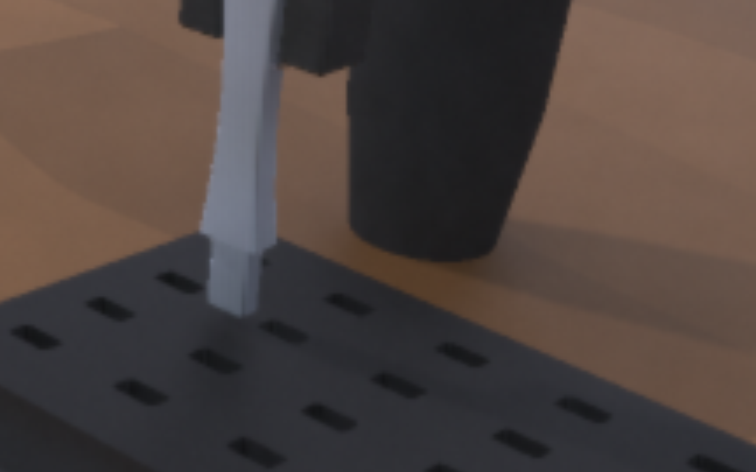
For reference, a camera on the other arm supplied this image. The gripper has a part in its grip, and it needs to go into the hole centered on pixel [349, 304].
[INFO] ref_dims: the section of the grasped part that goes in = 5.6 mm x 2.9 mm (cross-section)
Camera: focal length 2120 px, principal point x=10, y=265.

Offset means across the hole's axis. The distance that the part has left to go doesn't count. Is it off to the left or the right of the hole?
left
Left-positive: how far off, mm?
13.7 mm
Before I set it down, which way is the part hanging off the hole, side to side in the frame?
Left
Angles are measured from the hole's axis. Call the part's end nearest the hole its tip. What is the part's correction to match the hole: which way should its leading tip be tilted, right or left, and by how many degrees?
Left, 2 degrees
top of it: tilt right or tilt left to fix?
right
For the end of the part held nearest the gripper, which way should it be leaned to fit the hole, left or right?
right
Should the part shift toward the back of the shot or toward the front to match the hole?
Toward the back
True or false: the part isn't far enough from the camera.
True
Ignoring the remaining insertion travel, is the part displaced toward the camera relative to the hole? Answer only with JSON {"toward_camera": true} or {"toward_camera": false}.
{"toward_camera": true}
